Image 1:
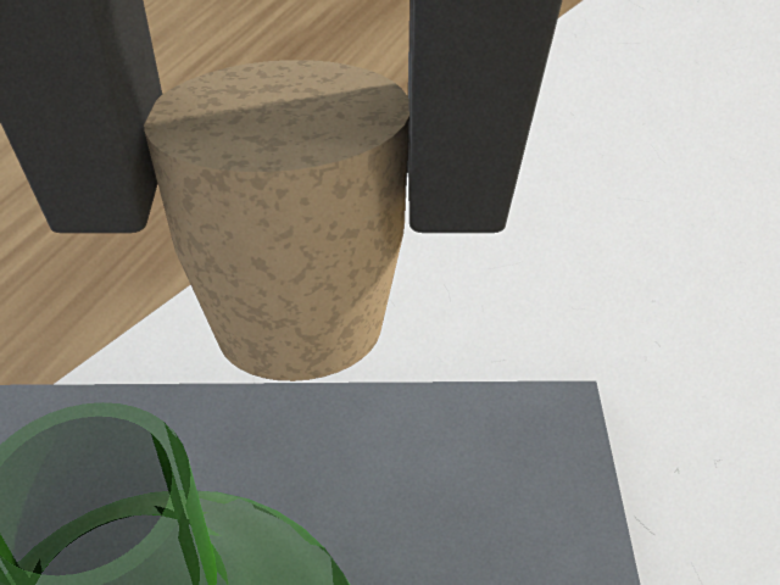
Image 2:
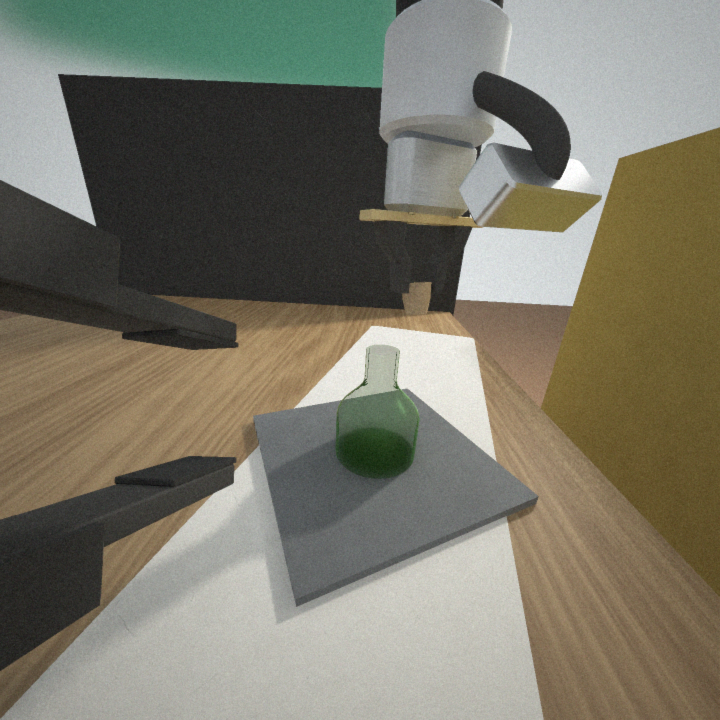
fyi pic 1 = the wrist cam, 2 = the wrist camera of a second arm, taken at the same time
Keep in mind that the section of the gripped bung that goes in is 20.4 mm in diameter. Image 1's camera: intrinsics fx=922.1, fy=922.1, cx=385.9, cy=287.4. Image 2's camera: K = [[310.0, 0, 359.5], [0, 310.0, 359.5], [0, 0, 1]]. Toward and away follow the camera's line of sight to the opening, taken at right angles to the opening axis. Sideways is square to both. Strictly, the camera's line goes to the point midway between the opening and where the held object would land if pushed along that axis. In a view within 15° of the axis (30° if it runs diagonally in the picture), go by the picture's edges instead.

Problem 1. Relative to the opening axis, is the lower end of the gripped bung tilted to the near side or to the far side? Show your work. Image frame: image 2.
If it were straight, the gripped bung would be seen about 77° from end-on
It's seen about 85° from end-on
Its back end leans 85 - 77 = 8° to the far side, so its lower end points to the near side
=> Near side
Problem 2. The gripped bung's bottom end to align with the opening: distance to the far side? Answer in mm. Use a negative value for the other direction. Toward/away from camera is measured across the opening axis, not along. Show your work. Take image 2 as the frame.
Image 2: lower end at (416,313), opening at (383,350)
Image 1: lower end at (299,327), opening at (79,490)
Let g be the gap along the axis, d the offset away from image 2's camera, and s the offset to the right in image 2
s ≈ 21.8 mm
In image 2 it looks 29.3 mm out along the axis: 0.94 g + 0.35 d - 0.02 s = 29.3
In image 1 it looks 23.8 mm across the axis (right is positive): 0.89 d + 0.45 s = 23.8
Solving: g = 25.8 mm, d = 15.7 mm
=> -15.7
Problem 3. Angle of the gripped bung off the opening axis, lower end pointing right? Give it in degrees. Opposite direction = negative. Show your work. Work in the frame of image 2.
Lower end at (416,313)
20 mm back along its center line: (416,286)
If it were straight, that would be at (419,286)
The difference has a component of 3.2 px left
At about 1.39 px/mm, that's 3.2 / 1.39 = 2.3 mm
Its back end leans asin(2.3 / 20) = 7° that way, so its lower end points right
=> 7
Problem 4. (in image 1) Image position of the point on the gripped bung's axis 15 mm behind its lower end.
(286,189)
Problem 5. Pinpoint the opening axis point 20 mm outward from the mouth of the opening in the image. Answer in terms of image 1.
(31,379)
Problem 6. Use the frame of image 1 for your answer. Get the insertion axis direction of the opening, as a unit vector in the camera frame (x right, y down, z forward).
[0.00, 0.70, 0.71]
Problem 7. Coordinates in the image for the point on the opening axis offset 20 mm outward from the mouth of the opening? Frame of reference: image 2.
(385,324)
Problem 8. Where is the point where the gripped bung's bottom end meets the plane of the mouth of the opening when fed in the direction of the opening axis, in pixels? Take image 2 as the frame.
(412,345)
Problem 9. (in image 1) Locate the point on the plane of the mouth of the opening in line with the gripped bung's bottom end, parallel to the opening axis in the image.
(314,477)
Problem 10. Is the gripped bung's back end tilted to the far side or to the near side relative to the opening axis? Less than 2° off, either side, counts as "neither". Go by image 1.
Far side
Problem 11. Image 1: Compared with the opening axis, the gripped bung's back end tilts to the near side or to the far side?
Far side
